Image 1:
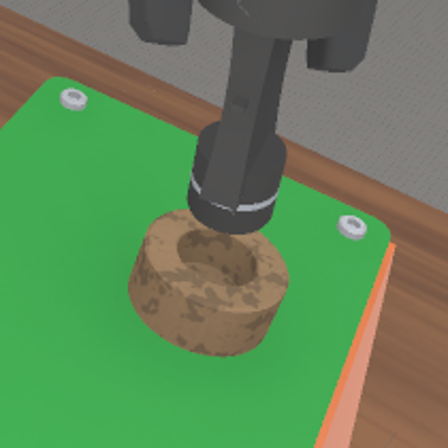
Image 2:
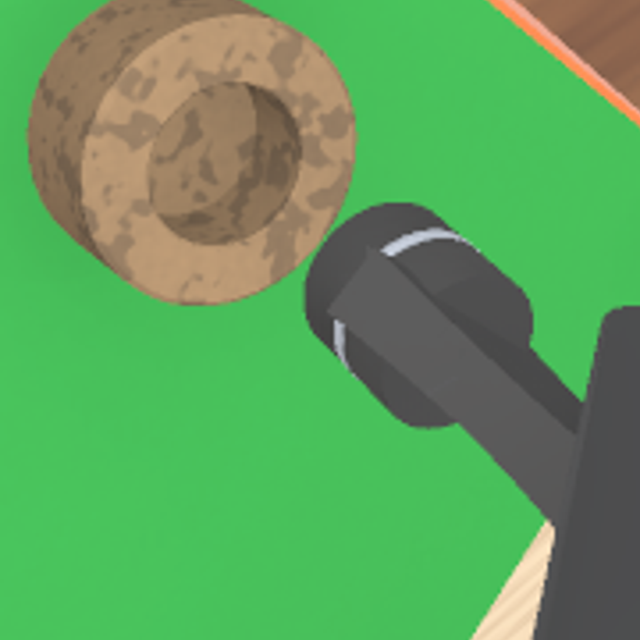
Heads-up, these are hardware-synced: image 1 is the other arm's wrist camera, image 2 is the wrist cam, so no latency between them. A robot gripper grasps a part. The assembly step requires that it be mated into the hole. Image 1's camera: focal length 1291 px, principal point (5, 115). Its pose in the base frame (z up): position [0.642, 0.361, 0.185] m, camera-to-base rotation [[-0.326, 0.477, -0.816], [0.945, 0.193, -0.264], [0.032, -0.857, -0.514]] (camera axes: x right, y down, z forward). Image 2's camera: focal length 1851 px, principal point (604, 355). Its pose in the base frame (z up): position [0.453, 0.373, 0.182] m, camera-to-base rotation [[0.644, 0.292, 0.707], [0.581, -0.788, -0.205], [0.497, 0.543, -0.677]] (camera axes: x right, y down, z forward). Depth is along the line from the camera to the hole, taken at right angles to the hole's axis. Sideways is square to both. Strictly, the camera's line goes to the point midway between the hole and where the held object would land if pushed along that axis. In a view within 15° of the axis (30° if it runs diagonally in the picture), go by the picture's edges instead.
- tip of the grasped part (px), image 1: (229, 206)
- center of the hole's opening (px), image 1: (217, 255)
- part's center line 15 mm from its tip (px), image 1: (252, 102)
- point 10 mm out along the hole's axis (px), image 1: (243, 193)
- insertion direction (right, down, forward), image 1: [-0.21, 0.79, 0.57]
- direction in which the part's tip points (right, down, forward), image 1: [-0.06, 0.79, 0.61]
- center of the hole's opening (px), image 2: (228, 166)
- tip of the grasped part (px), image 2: (374, 273)
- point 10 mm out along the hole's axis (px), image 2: (314, 222)
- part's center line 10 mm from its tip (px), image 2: (471, 364)
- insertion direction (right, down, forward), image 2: [-0.62, -0.38, 0.69]
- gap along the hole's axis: 10.9 mm
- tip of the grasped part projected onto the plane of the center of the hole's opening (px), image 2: (280, 211)
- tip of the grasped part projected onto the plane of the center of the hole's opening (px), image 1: (200, 275)
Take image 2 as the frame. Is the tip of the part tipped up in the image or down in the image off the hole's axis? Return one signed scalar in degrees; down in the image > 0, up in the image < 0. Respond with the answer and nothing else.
-7
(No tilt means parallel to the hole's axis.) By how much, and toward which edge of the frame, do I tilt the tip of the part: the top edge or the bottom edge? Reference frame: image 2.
7° toward the bottom edge
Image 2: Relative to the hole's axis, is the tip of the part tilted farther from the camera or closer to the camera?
closer
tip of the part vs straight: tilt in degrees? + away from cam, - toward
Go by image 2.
-6°
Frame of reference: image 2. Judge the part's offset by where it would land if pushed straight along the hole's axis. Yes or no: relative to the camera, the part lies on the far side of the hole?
Yes
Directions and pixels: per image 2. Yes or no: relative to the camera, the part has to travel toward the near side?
Yes
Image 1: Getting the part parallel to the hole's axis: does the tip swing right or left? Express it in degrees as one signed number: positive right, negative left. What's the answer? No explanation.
-8
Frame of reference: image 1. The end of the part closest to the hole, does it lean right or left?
It leans right.
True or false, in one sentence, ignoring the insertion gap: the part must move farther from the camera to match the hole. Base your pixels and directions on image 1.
True, it must move farther from the camera.
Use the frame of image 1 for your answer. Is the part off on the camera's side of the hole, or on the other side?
the camera's side
